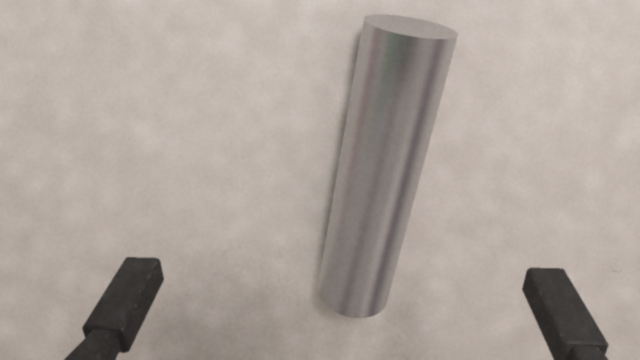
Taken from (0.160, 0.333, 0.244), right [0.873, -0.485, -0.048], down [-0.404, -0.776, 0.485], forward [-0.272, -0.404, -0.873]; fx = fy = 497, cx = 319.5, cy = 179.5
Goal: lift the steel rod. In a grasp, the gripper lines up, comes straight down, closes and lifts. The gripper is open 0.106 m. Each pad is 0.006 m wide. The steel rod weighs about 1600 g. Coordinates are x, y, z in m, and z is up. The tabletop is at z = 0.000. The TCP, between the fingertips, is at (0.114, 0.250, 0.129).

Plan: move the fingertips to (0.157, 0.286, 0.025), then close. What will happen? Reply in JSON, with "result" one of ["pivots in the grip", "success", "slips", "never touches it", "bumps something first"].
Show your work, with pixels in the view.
Open fingertips: (268, 19) and (518, 20)
Their height above the table: 0.025 m
Way in: clear.
The fingers overlap it by 0.016 m from their tips.
They meet a corner or a slope.
That's too steep for friction to hold.
Answer: {"result": "slips"}

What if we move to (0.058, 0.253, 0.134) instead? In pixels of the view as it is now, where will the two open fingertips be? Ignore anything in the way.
(11, 334) and (344, 346)
